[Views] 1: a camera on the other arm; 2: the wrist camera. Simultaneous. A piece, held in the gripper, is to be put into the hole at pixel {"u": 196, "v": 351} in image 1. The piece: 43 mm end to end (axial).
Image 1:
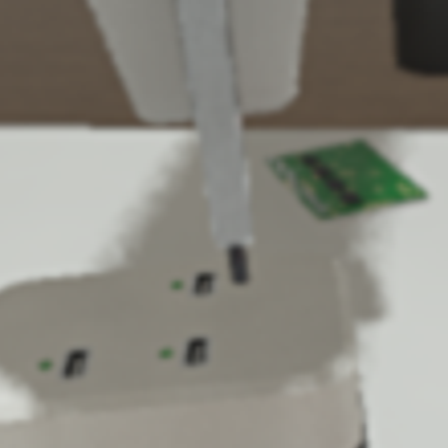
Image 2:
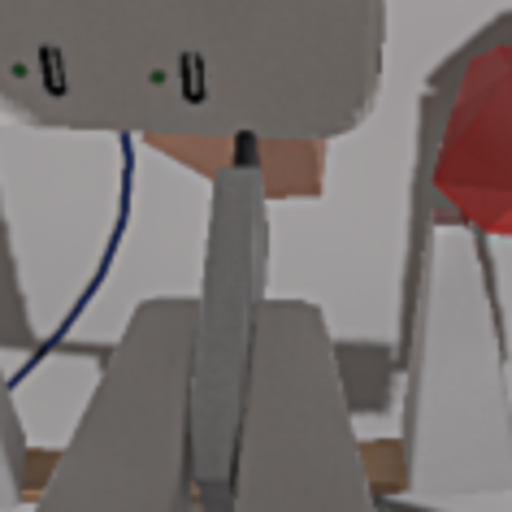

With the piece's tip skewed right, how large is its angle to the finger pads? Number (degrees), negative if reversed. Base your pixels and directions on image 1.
0
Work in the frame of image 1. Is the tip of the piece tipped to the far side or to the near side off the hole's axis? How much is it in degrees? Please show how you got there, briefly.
If it were straight, the piece would be seen about 67° from end-on
It's seen about 62° from end-on
Its tail end leans 67 - 62 = 5° to the near side, so its tip points to the far side
Final answer: far side, 5°
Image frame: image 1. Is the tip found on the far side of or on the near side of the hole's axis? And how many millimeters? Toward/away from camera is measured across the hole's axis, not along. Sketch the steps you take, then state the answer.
Image 1: tip at (240, 271), hole at (196, 351)
Image 2: tip at (248, 150), hole at (192, 77)
Let g be the gap along the axis, d the offset away from image 1's camera, and s the offset to the right in image 1
s ≈ 7.5 mm
In image 1 it looks 9.6 mm out along the axis: 0.9 g + 0.44 d - 0.01 s = 9.6
In image 2 it looks 7.1 mm out along the axis: 0.7 g - 0.69 d - 0.19 s = 7.1
Solving: g = 11.2 mm, d = -1.0 mm
Final answer: near side, 1.0 mm
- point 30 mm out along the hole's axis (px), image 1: (161, 137)
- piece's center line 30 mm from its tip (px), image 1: (207, 43)
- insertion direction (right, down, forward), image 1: [0.10, 0.81, 0.58]
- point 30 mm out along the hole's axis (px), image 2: (161, 276)
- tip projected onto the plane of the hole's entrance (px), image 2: (255, 81)
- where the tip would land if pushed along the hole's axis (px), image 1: (250, 347)
